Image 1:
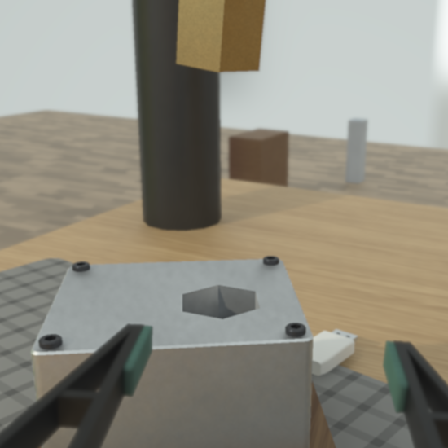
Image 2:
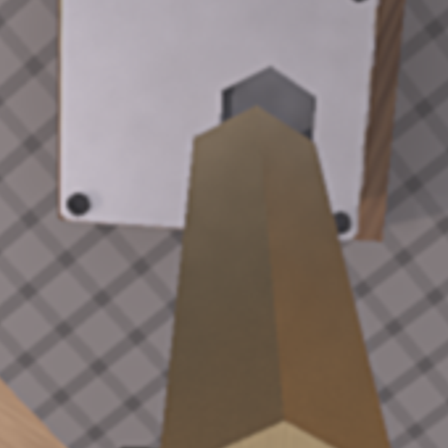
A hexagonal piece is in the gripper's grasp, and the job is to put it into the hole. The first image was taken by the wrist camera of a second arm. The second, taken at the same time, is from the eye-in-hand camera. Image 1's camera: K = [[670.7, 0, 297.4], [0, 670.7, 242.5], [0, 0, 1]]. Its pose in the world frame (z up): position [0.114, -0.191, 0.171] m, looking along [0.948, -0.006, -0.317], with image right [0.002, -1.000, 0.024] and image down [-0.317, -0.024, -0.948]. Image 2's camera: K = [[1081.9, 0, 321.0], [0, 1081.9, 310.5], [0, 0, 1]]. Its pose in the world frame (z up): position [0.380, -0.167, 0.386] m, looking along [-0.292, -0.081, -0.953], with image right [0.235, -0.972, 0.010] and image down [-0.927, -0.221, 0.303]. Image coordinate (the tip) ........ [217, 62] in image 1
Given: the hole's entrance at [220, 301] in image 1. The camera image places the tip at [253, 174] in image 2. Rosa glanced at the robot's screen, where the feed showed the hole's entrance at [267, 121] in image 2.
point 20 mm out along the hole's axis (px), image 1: [219, 248]
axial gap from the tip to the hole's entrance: 83.4 mm
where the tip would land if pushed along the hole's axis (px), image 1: [220, 301]
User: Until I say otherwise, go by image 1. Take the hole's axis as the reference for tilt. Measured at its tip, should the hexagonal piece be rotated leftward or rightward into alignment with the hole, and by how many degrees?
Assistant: Rightward, 5°
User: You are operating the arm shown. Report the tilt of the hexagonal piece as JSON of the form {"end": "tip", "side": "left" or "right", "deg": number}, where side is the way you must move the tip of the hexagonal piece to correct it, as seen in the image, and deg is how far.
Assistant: {"end": "tip", "side": "right", "deg": 5}
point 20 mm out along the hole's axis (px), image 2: [264, 131]
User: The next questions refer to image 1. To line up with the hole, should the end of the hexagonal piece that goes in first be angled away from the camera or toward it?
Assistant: toward
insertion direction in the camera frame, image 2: [-0.01, -0.30, 0.95]
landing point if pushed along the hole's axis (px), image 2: [267, 121]
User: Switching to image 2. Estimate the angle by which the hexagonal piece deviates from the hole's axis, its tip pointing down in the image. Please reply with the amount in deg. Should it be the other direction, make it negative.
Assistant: -8
